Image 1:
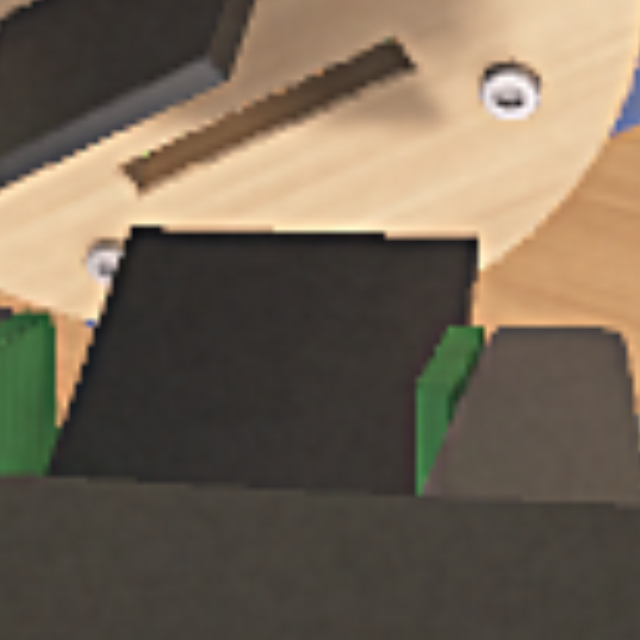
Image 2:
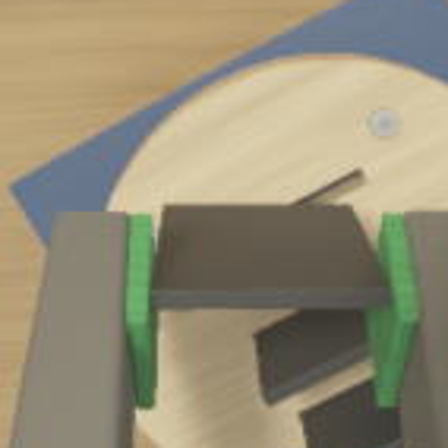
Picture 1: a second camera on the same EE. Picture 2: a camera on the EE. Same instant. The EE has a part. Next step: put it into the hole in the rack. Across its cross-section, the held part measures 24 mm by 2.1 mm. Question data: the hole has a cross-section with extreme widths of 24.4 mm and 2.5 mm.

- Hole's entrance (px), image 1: [258, 120]
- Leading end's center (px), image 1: [303, 241]
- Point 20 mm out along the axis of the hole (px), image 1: [199, 318]
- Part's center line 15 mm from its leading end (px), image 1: [263, 402]
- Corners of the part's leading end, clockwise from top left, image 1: [130, 224], [478, 234], [480, 257], [136, 247]
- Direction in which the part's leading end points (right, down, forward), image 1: [0.08, -0.63, 0.77]
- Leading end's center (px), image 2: [257, 210]
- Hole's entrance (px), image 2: [285, 217]
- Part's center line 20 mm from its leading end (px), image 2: [265, 260]
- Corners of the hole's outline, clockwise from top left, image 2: [202, 251], [360, 169], [368, 184], [211, 266]
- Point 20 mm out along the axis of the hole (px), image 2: [297, 265]
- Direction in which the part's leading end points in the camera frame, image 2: [-0.02, -0.38, 0.93]
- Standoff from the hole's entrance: 9 mm
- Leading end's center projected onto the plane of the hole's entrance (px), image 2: [254, 193]
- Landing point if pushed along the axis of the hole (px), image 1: [323, 160]
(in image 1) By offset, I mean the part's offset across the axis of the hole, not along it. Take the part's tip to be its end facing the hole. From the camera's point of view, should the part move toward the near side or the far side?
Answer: Toward the near side.
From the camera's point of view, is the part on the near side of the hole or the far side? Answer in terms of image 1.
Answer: The far side.
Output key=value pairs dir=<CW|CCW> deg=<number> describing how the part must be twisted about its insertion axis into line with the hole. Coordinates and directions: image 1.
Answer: dir=CCW deg=28.4
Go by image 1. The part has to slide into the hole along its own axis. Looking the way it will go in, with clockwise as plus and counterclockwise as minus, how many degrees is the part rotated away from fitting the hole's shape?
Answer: +28.4°
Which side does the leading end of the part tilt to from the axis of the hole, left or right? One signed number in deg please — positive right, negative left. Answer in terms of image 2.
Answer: 0.0
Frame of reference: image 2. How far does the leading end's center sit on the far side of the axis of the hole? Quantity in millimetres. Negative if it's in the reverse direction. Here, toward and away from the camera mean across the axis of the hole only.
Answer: -4
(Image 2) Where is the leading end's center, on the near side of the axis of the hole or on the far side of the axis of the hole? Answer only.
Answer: Near side
